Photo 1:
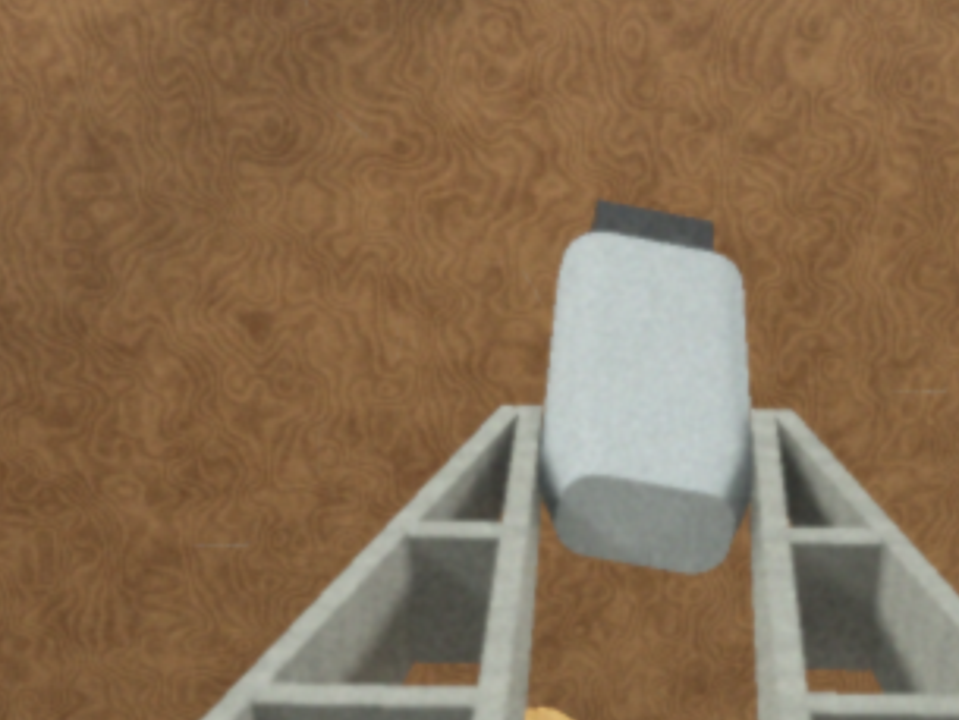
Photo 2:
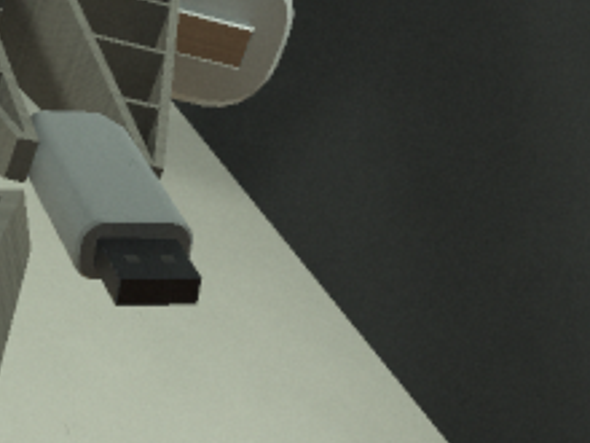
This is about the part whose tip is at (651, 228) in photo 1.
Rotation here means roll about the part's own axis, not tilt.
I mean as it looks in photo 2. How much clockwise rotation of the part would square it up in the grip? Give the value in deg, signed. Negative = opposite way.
11
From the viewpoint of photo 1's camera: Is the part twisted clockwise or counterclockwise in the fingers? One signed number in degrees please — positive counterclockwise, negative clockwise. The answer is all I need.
-11
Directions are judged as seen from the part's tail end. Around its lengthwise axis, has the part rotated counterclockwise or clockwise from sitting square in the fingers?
Clockwise
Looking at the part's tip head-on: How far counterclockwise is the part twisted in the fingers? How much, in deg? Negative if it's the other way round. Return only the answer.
11
